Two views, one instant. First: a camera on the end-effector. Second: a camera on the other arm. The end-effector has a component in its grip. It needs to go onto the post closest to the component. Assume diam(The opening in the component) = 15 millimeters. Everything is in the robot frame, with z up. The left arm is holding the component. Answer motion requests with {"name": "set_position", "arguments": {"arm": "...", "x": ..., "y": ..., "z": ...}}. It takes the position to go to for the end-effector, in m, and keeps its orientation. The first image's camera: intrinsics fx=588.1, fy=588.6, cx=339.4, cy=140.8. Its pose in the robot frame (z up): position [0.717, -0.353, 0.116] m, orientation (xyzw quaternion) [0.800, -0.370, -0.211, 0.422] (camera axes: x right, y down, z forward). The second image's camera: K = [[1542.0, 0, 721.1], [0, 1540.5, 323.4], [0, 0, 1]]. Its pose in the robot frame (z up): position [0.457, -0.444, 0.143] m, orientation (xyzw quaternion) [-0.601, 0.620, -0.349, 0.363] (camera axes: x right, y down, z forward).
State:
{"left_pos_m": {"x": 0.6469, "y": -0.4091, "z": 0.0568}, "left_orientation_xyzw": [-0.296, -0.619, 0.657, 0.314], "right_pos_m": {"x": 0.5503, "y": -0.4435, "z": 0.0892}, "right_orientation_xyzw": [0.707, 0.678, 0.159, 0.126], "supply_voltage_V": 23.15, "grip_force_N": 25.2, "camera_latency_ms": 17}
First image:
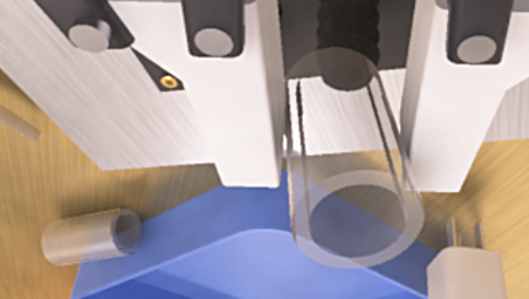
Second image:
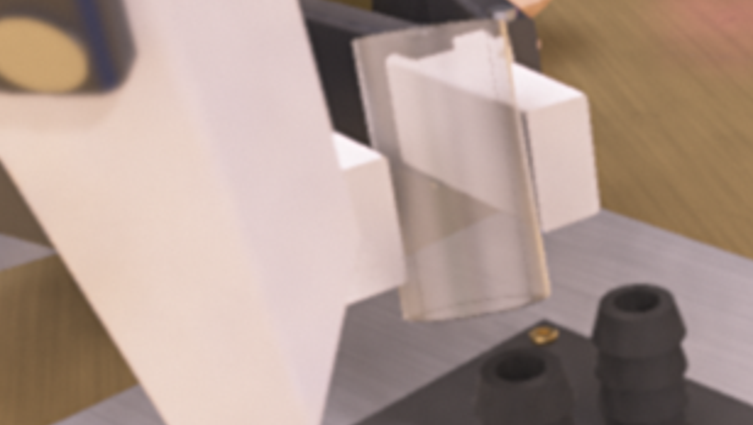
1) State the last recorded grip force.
25.2 N
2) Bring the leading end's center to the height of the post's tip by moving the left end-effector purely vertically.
{"name": "set_position", "arguments": {"arm": "left", "x": 0.6469, "y": -0.4091, "z": 0.0482}}
